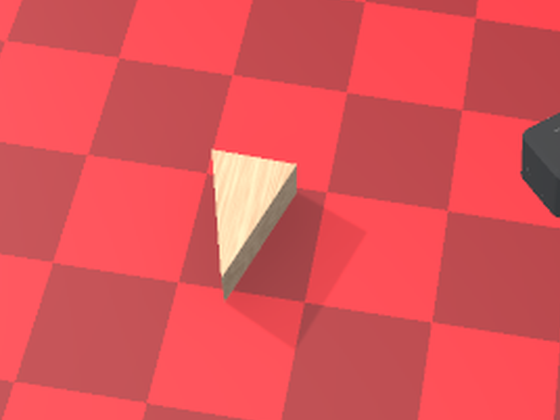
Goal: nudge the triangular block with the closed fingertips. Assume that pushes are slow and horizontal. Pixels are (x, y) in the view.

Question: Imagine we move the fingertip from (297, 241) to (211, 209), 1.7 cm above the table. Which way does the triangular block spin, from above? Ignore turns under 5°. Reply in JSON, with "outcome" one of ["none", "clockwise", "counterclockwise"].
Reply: {"outcome": "clockwise"}
